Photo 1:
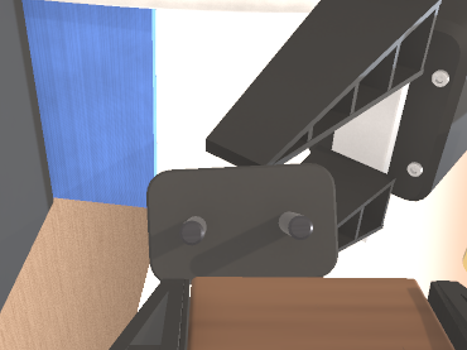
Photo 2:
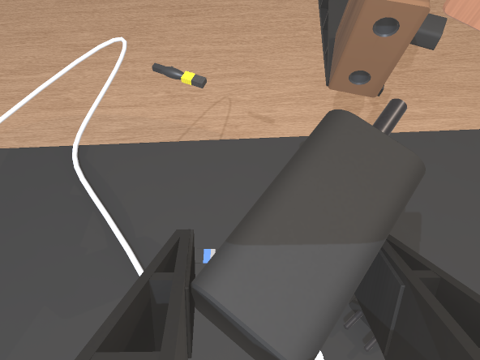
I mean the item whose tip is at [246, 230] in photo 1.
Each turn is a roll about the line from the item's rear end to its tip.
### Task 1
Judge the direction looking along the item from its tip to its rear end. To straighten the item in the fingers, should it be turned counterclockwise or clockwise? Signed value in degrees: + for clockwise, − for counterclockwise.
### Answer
4

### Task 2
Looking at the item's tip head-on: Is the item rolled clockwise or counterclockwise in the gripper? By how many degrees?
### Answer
Counterclockwise, 4 degrees

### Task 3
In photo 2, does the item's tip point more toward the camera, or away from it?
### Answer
Away
